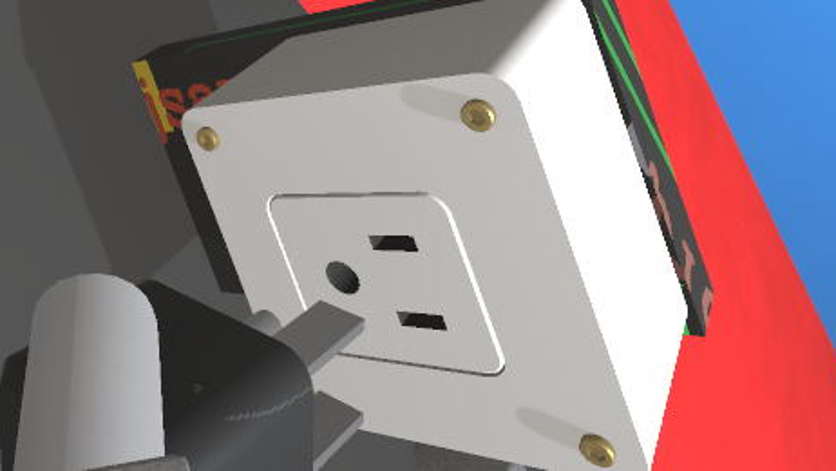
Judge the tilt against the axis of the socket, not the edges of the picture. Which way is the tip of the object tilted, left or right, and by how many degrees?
Right, 9 degrees

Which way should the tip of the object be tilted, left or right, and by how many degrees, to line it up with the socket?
Left, 9 degrees

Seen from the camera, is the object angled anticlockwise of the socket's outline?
No

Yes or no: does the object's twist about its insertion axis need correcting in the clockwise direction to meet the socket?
No

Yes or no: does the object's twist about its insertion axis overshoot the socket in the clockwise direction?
Yes

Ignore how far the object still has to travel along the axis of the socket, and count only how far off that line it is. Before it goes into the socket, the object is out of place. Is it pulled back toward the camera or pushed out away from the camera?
Pulled back

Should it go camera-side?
No.

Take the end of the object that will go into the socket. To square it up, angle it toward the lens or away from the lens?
Toward the lens
